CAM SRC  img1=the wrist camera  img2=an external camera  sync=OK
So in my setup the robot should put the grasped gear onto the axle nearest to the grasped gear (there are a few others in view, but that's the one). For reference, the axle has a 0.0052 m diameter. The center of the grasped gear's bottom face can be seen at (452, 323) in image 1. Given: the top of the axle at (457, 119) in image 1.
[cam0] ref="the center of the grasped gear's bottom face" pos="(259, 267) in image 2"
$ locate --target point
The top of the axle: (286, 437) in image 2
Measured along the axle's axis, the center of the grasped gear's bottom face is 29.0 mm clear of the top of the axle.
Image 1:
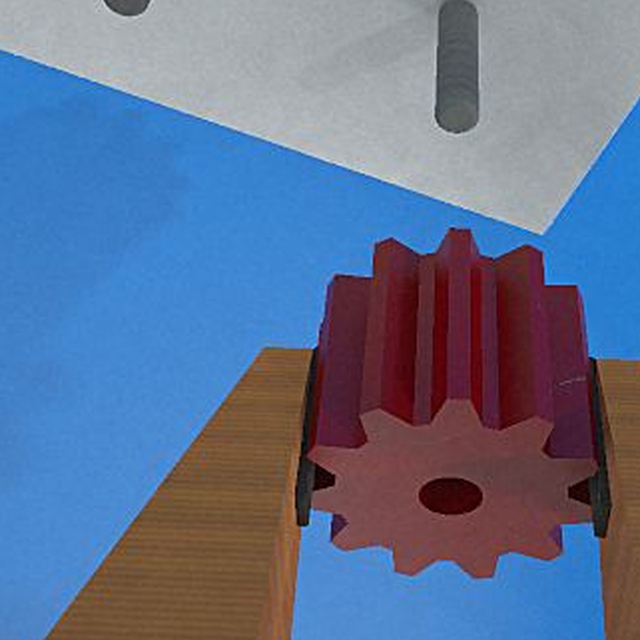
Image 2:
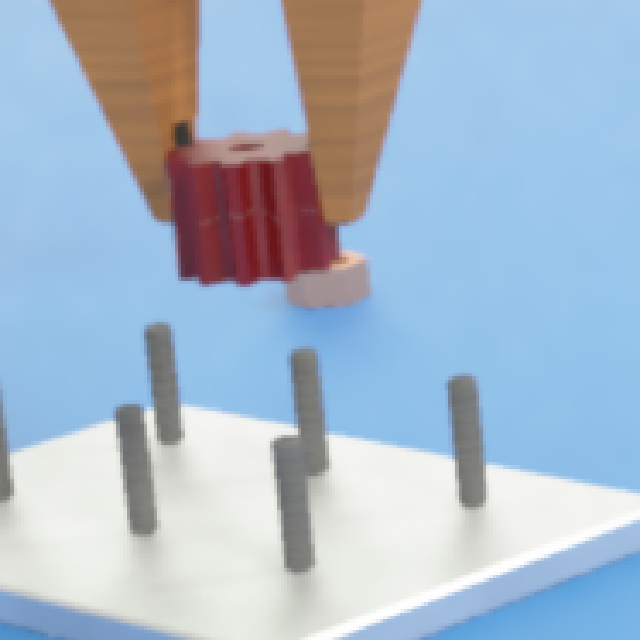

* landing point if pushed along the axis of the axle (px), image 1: (455, 135)
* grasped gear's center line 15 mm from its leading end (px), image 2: (249, 174)

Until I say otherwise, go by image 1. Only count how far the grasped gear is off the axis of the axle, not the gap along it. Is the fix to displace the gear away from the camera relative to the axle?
No

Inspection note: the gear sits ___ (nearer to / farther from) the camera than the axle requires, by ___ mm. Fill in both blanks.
Farther from, 2.4 mm
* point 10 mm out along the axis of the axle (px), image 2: (279, 378)
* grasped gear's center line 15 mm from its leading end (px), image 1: (451, 453)
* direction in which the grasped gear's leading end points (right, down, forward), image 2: [0.09, 0.94, 0.33]
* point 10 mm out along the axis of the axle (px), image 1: (456, 177)
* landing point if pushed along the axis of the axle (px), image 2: (279, 441)
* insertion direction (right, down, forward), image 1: [0.04, -0.60, 0.80]
